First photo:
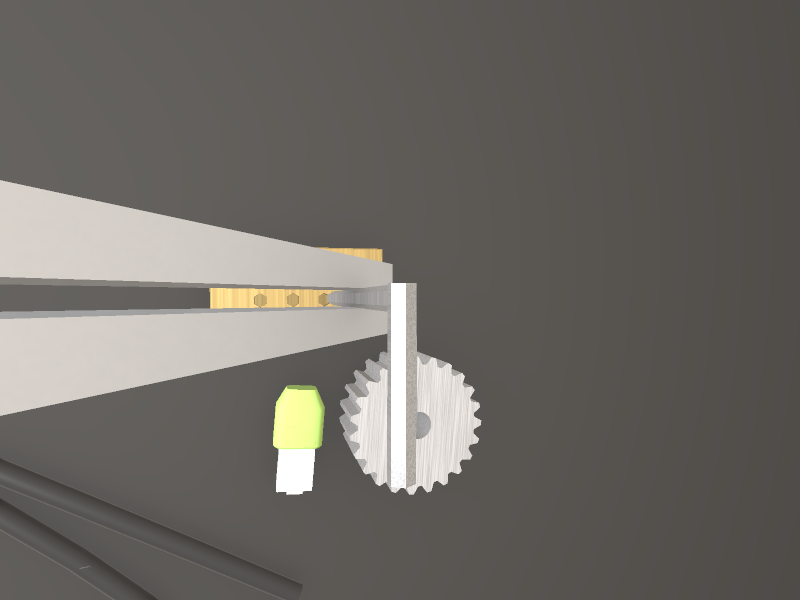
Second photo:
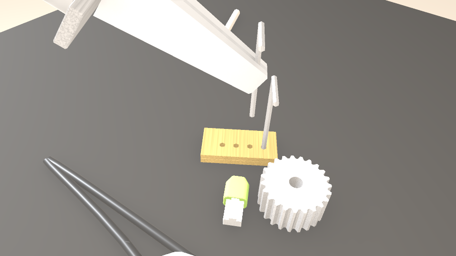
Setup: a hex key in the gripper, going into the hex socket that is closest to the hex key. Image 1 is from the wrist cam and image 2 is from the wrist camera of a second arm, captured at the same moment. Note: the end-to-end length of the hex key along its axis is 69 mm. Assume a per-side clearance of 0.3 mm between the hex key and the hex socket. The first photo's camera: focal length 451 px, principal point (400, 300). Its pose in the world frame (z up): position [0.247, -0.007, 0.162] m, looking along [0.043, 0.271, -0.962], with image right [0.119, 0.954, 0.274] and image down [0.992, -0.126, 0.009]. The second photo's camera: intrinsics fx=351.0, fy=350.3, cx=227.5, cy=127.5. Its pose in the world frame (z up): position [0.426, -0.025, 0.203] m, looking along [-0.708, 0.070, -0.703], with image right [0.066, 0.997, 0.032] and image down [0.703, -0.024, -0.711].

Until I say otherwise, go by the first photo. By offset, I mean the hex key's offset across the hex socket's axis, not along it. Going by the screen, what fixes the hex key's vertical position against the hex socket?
Bring it lower

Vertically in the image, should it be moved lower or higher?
Lower

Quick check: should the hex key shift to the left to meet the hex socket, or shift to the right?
It should shift to the right.

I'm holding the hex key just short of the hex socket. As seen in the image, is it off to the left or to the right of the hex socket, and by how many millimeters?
To the left, 0.9 mm
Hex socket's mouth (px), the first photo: (324, 299)
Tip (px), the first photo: (333, 298)
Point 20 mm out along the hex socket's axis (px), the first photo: (331, 300)
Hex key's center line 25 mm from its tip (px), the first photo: (348, 298)
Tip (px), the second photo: (251, 115)
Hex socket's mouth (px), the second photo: (249, 146)
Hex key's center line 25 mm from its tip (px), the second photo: (254, 86)
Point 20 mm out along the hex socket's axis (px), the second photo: (252, 127)
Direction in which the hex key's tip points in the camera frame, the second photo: [-0.03, 0.71, 0.70]
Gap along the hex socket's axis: 30.7 mm
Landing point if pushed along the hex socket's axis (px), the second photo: (248, 145)
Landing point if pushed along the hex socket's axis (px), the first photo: (321, 297)

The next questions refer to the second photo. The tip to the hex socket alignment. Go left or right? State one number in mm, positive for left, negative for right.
-0.9

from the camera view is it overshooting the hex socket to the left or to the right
to the left
